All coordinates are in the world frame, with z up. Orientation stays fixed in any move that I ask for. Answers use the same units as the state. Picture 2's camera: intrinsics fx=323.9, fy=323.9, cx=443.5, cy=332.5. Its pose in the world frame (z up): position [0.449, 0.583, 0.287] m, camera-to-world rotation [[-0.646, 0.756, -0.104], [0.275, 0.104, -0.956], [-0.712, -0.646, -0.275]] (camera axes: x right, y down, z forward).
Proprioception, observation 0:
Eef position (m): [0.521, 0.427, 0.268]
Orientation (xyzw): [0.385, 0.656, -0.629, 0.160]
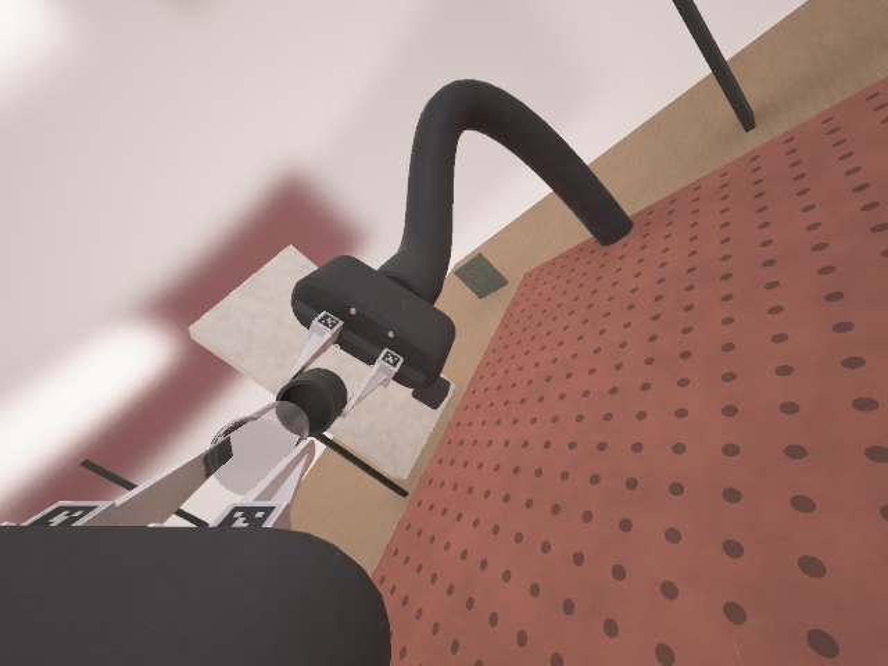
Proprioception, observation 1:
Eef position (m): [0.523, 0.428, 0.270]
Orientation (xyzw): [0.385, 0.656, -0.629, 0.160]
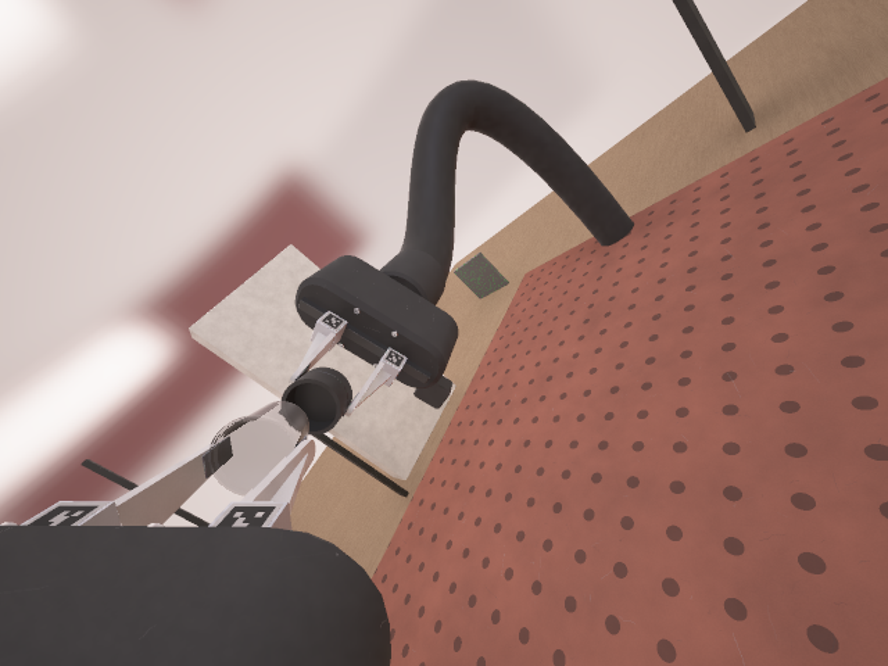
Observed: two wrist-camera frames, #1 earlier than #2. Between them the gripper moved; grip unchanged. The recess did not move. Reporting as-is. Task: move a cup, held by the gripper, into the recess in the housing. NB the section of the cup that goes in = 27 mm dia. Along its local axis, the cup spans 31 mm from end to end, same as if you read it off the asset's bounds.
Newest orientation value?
[0.385, 0.656, -0.629, 0.160]

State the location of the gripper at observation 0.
[0.521, 0.427, 0.268]
